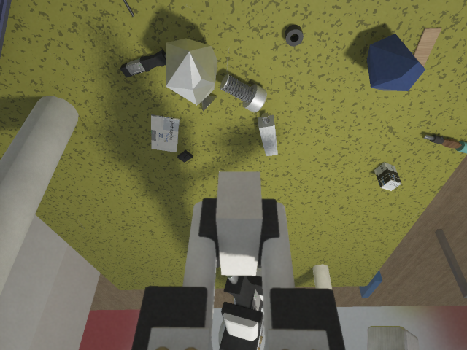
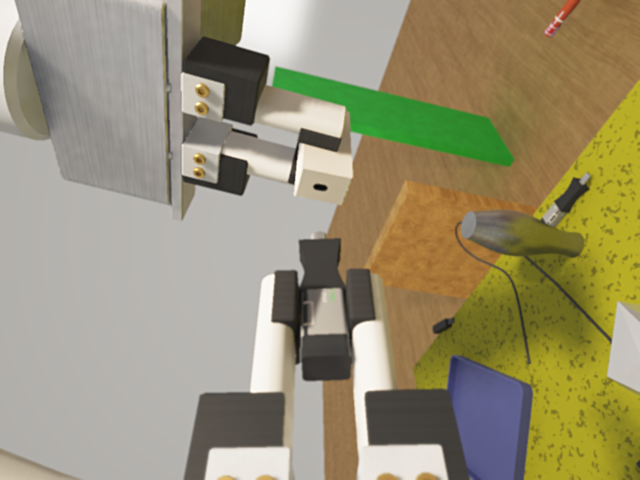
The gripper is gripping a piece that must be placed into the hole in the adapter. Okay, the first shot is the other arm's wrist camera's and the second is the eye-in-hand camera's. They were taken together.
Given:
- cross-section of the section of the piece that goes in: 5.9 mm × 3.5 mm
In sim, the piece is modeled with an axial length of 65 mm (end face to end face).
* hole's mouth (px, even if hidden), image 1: (238, 256)
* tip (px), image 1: (230, 272)
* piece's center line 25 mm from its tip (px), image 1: (241, 288)
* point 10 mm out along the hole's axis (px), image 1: (238, 264)
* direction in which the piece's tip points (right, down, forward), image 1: [-0.26, -0.62, -0.74]
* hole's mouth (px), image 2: (320, 187)
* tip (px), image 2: (319, 235)
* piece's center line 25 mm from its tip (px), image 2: (321, 274)
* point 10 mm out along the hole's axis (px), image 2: (319, 203)
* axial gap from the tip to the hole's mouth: 23.5 mm
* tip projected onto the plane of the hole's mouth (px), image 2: (320, 195)
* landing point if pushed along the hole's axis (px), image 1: (229, 254)
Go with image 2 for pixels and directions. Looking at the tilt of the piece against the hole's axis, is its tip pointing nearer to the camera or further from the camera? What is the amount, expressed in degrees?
14.0 deg further
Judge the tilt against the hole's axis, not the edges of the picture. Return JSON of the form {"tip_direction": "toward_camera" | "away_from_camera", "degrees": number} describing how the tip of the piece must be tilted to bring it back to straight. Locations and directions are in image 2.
{"tip_direction": "toward_camera", "degrees": 14.0}
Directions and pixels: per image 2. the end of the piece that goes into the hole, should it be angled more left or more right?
right
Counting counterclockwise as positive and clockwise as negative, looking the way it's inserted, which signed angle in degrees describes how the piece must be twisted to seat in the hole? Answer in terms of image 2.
-14.5°
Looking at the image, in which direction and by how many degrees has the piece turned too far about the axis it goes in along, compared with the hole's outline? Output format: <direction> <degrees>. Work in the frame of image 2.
counterclockwise 14.5
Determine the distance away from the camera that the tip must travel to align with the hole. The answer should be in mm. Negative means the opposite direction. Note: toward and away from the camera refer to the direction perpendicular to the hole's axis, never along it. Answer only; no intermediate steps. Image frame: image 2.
-4.4
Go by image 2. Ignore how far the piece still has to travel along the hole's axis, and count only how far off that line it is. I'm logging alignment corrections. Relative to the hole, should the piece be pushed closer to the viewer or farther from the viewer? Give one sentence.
It should be pushed closer to the viewer.
